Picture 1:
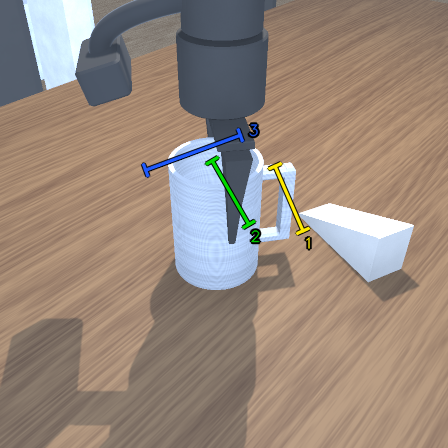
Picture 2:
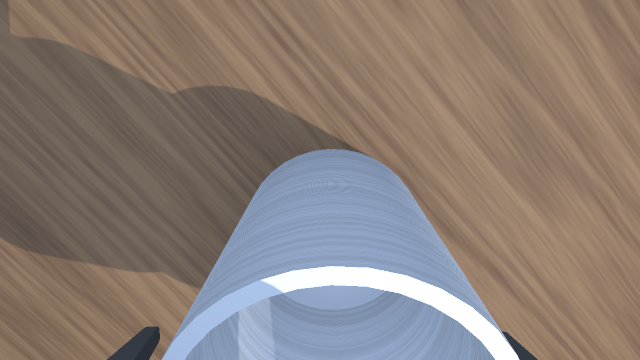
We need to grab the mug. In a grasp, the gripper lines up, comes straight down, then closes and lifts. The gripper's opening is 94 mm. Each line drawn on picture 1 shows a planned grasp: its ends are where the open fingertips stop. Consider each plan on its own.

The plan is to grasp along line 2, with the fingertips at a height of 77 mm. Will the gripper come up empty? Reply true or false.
false

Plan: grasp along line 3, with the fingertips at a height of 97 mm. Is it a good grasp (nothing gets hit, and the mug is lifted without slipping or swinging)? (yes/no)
no
